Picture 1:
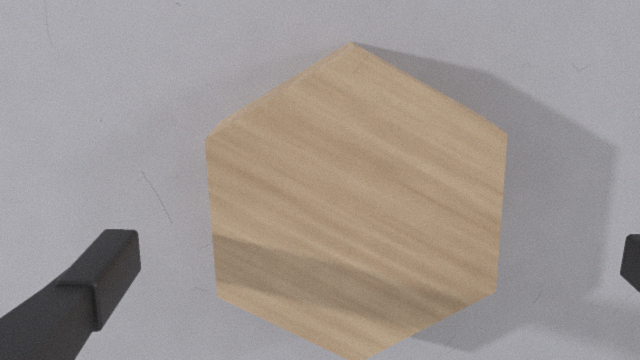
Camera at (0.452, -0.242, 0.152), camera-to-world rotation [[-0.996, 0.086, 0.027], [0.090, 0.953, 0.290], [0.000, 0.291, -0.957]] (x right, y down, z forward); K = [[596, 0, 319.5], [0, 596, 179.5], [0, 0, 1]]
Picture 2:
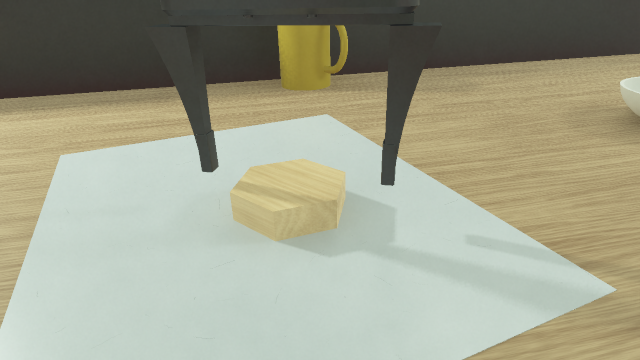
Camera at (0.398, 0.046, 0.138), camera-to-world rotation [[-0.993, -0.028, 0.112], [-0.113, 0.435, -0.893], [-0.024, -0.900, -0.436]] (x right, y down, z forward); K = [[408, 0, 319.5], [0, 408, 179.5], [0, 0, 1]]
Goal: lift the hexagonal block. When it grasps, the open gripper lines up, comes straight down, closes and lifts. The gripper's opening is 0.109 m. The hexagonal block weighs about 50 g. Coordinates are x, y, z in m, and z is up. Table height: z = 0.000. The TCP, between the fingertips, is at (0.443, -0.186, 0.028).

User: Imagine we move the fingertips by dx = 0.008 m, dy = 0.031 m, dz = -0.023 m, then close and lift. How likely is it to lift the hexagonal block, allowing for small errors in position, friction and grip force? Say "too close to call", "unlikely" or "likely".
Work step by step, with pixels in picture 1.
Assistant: Open fingertips: (156, 320) and (546, 323)
Their height above the table: 0.005 m
Way in: clear.
The fingers overlap it by 0.016 m from their tips.
They meet a corner or a slope.
That's too steep for friction to hold.
Answer: unlikely
